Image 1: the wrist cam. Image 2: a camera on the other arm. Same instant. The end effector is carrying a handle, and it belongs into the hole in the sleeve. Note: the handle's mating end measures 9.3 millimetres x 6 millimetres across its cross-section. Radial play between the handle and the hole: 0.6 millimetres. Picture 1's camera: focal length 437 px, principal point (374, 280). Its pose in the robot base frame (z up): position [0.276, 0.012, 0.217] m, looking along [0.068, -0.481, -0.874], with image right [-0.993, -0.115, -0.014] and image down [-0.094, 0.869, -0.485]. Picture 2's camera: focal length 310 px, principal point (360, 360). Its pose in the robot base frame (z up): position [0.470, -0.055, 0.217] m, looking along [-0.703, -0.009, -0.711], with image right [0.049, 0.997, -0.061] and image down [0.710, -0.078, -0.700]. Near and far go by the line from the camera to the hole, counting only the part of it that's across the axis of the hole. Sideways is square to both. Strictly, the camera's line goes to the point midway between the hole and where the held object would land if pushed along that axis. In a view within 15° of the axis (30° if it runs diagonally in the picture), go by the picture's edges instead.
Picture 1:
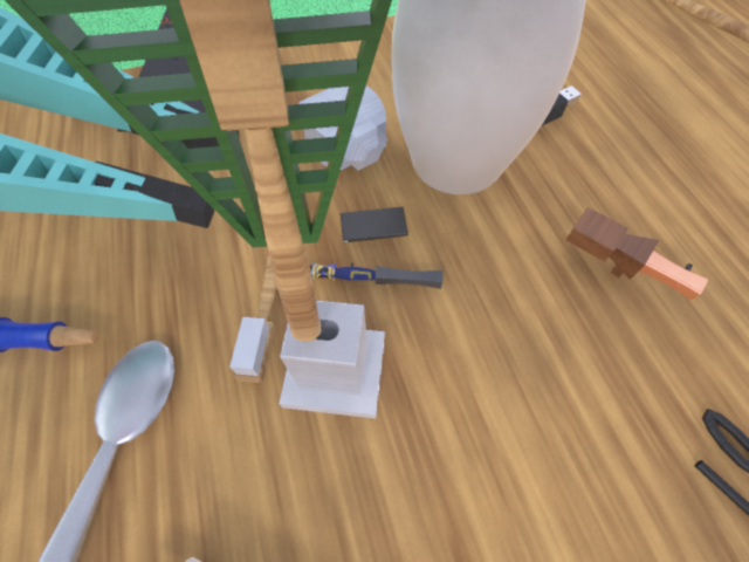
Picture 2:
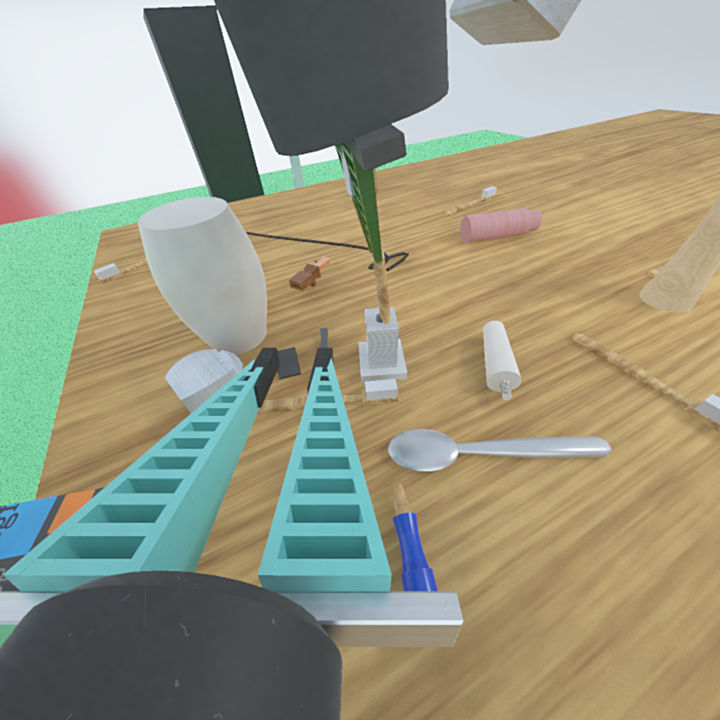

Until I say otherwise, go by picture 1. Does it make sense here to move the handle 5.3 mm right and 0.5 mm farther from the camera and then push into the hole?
Not yet. Swing the handle's upper end 3° left and 4° closer to the camera, pivoting on its bottom. Twist it 15° clockwise, as seen from its upper end. Then make that move, and push it straight in.
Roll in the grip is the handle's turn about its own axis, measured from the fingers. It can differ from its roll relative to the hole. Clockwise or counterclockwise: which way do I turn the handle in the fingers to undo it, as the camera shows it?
clockwise
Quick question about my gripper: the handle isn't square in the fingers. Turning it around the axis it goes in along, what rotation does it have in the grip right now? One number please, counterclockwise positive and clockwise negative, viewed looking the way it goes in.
5°
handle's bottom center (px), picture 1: (307, 336)
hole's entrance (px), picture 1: (323, 329)
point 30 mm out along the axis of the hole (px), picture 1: (309, 285)
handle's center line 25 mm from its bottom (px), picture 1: (297, 295)
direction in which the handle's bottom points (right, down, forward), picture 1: [-0.02, 0.56, 0.83]
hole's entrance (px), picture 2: (380, 318)
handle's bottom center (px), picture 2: (385, 321)
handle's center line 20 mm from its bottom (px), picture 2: (383, 296)
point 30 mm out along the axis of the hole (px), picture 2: (380, 279)
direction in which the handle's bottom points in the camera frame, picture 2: [0.15, 0.71, 0.69]
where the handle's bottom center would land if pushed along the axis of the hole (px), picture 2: (385, 321)
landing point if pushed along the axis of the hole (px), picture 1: (307, 336)
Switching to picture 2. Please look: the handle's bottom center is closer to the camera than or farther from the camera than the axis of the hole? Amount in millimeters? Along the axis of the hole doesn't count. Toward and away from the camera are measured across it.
4.2 mm closer
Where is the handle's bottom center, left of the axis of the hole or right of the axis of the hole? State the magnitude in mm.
3.4 mm right
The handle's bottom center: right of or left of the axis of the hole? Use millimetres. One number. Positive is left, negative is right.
-3.4
